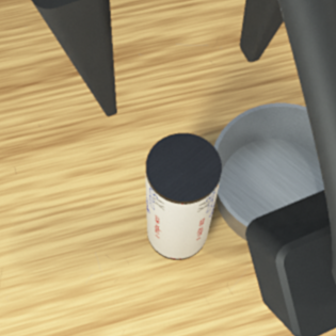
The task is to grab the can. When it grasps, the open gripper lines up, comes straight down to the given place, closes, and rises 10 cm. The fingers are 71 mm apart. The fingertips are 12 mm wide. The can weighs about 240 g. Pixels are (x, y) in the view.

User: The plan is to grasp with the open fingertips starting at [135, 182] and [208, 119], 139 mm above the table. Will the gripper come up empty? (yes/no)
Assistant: yes
